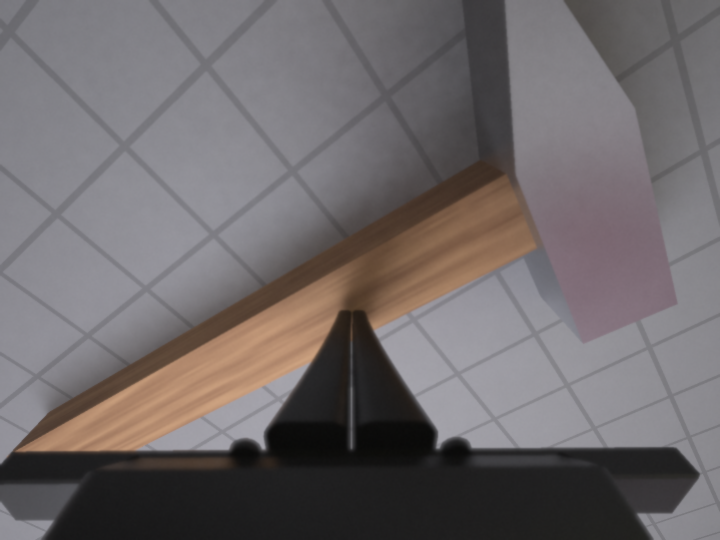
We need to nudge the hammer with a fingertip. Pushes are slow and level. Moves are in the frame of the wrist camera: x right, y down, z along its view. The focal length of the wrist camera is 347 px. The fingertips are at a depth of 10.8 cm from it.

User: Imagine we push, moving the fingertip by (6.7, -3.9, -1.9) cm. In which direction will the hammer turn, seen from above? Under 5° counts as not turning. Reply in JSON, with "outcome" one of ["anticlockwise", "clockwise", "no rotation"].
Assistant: {"outcome": "no rotation"}

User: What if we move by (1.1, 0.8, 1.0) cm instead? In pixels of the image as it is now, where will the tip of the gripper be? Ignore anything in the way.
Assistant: (385, 340)

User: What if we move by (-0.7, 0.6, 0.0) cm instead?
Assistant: (329, 338)
